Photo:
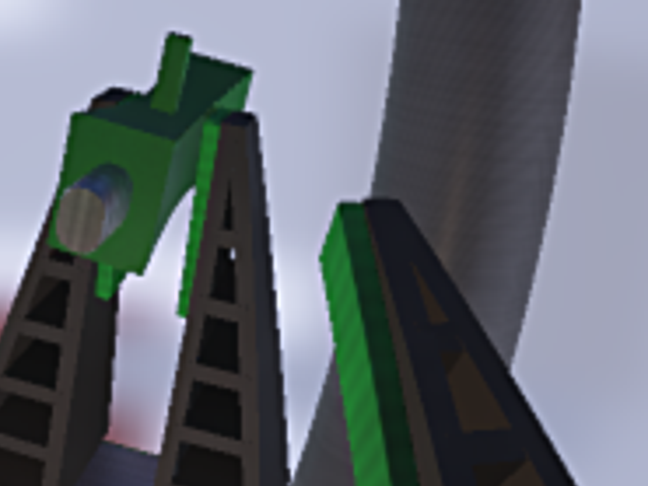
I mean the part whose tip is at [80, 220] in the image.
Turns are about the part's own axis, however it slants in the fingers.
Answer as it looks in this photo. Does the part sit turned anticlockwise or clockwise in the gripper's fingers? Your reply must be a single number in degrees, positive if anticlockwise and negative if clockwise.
-5

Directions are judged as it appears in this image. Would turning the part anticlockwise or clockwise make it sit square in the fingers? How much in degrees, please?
anticlockwise, 5°
